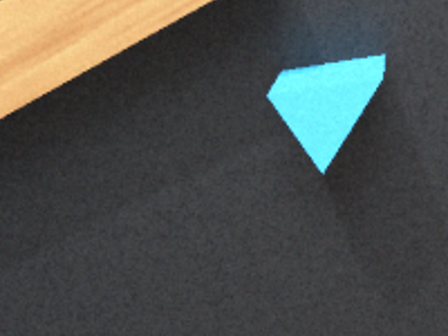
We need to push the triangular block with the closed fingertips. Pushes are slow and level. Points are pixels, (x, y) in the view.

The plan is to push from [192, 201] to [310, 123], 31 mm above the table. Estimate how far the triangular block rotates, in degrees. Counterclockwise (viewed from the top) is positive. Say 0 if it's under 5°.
0
